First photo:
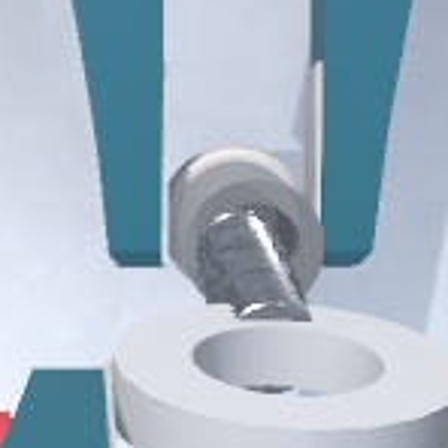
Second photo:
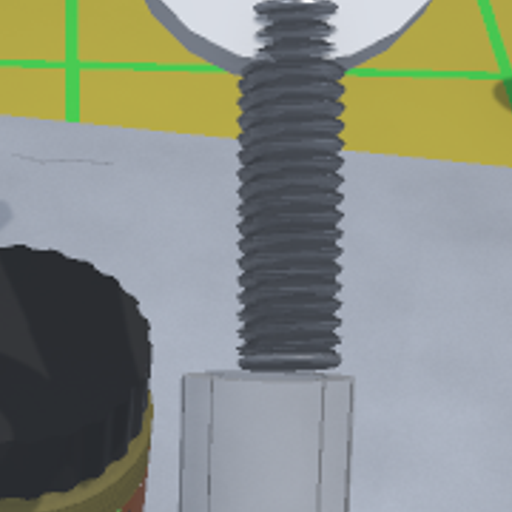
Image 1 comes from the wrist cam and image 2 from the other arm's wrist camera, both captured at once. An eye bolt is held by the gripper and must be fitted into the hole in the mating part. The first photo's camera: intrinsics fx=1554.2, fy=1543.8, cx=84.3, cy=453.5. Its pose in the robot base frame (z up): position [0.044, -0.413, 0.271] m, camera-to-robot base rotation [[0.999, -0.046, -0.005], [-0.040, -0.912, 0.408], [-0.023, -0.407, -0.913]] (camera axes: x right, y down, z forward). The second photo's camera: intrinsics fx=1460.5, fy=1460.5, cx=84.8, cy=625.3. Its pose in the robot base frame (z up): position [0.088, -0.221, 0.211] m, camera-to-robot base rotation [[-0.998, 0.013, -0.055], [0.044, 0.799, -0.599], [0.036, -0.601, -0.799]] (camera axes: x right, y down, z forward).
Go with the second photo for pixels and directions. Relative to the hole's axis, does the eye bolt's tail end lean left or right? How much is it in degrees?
left, 2 degrees

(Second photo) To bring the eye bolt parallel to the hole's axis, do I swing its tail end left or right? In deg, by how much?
right, 2 degrees

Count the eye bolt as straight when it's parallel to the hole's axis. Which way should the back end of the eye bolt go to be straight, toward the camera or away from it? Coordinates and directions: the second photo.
Toward the camera, by 9°.

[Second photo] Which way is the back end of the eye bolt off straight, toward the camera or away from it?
Away from the camera, by 9°.

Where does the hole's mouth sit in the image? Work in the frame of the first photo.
[254, 249]

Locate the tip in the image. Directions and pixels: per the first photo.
[238, 250]

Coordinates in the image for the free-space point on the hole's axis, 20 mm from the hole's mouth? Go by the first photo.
[275, 277]

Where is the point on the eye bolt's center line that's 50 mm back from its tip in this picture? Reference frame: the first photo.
[296, 426]

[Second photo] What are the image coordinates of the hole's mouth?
[267, 376]

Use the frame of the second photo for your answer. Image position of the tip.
[289, 366]

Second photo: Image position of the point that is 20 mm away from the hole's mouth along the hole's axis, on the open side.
[276, 150]

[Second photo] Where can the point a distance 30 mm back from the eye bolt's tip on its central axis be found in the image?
[291, 34]

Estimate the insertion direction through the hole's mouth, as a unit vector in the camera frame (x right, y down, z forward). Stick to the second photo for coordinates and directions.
[-0.01, 0.97, 0.23]

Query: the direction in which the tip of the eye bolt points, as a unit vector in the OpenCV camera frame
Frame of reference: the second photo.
[0.00, 1.00, 0.07]

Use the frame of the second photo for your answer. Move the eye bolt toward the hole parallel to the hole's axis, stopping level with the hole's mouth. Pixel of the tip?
[288, 376]

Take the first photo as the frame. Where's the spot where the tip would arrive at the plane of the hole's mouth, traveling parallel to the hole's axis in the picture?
[237, 249]
